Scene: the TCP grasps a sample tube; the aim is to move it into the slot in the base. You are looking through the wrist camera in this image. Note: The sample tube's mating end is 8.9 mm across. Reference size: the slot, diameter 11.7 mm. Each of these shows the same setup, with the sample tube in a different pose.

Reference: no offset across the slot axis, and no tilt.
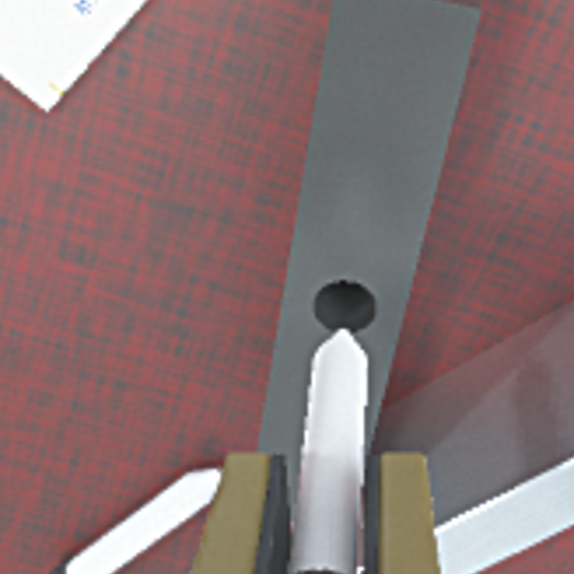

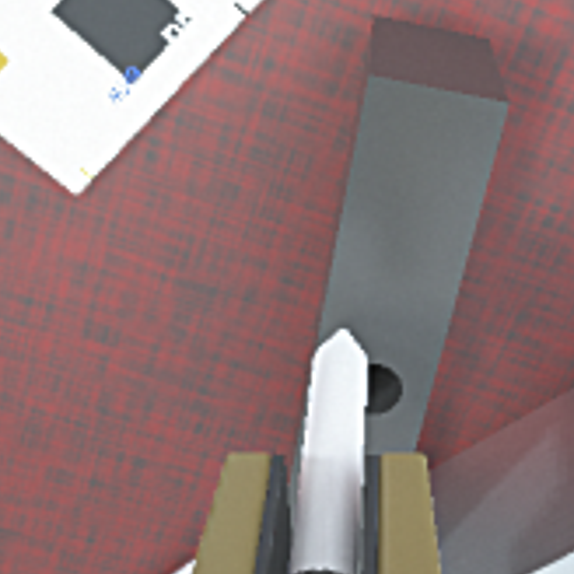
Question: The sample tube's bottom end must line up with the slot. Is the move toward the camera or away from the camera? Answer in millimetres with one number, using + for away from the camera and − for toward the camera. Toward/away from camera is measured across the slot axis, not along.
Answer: 13.0

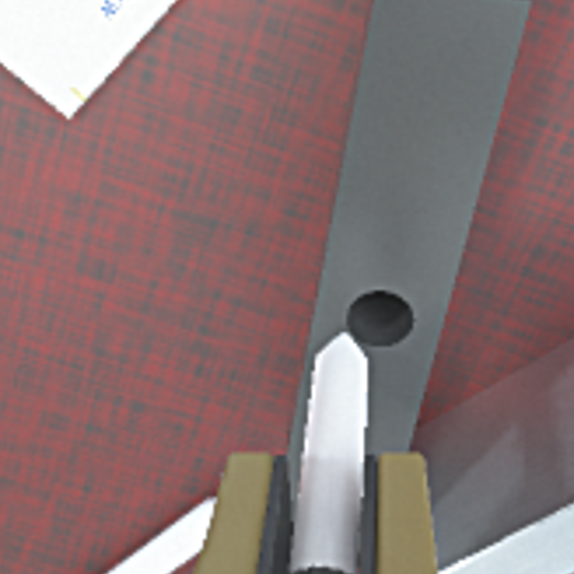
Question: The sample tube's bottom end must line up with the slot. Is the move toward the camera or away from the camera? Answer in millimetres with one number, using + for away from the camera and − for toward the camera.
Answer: -4.3

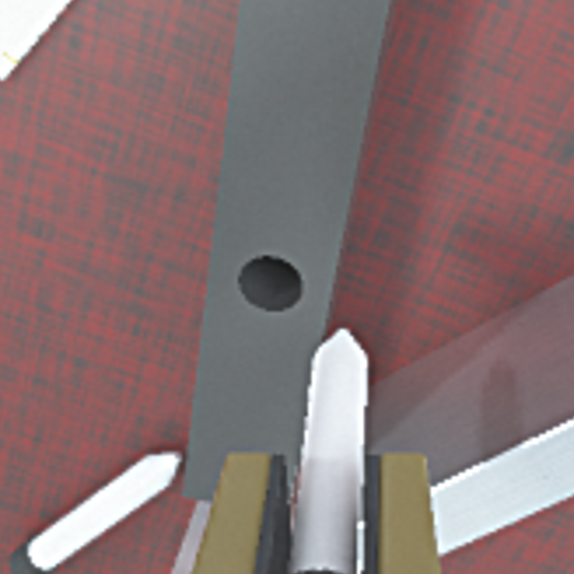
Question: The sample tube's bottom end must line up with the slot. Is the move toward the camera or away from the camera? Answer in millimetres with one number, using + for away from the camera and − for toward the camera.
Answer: -1.2

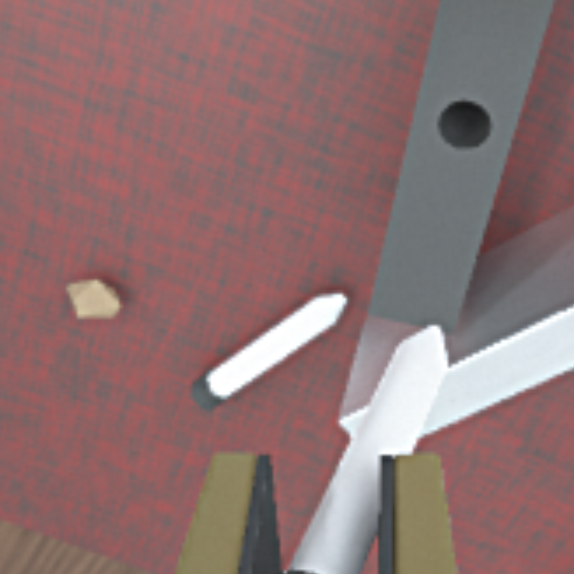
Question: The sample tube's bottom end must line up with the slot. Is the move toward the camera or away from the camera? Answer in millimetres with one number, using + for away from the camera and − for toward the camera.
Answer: -9.0

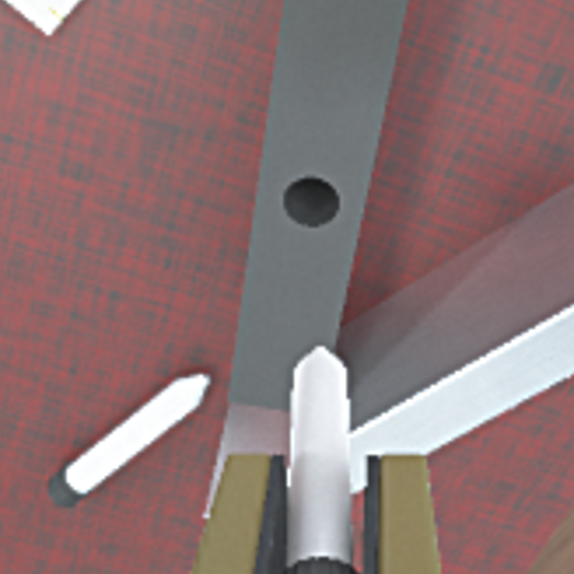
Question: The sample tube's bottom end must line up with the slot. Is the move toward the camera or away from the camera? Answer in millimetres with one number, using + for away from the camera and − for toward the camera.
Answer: -7.7

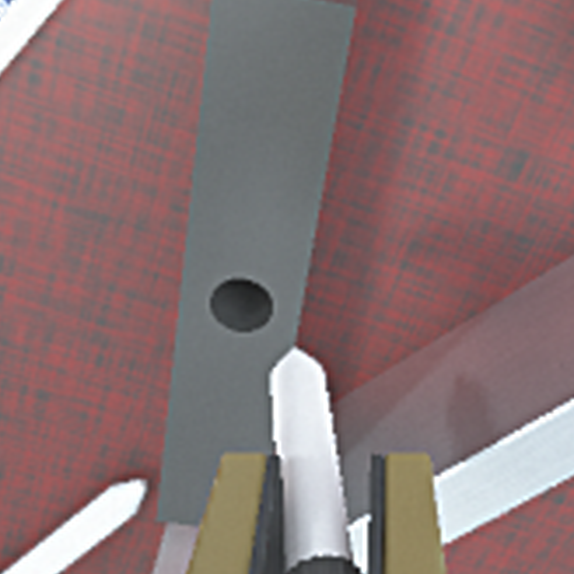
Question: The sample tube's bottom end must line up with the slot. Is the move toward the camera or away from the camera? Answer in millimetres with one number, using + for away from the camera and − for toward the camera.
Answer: -0.6

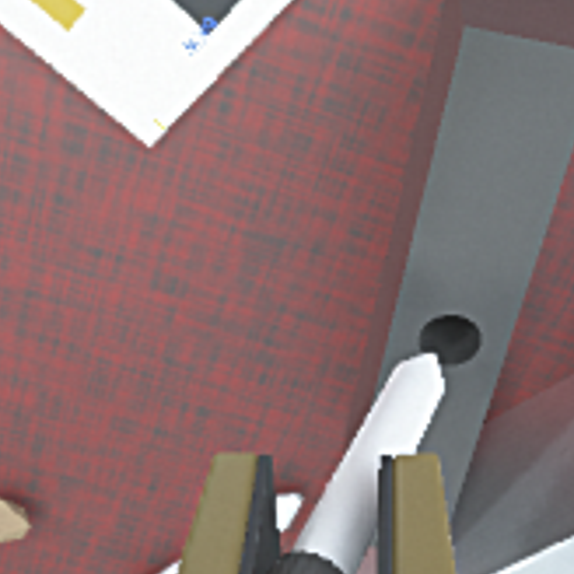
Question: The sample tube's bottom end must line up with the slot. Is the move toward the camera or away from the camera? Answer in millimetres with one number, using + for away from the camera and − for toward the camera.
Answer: 3.4
